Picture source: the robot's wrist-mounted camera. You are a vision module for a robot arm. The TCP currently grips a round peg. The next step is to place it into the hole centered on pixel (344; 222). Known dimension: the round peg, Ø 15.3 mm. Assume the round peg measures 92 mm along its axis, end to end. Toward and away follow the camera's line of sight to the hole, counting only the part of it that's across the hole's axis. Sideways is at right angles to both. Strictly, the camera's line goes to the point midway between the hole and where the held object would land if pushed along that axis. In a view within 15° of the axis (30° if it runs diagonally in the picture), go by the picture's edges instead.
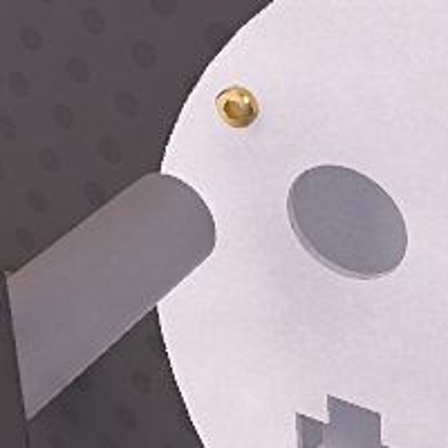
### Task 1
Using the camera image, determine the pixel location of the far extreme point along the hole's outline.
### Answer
(308, 253)
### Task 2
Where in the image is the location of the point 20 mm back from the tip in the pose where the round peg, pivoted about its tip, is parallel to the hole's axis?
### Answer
(93, 283)
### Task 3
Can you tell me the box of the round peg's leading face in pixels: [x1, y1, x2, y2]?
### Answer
[129, 173, 216, 264]
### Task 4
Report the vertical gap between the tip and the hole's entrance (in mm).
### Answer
18 mm
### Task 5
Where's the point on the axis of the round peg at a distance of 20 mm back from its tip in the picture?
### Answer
(93, 283)
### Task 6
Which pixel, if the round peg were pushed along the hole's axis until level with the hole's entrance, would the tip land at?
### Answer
(233, 167)
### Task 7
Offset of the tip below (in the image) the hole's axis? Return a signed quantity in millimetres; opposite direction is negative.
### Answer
-17
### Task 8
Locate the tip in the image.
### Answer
(171, 219)
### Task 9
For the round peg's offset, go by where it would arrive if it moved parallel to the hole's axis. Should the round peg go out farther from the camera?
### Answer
No
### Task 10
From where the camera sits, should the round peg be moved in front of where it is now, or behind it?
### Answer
in front
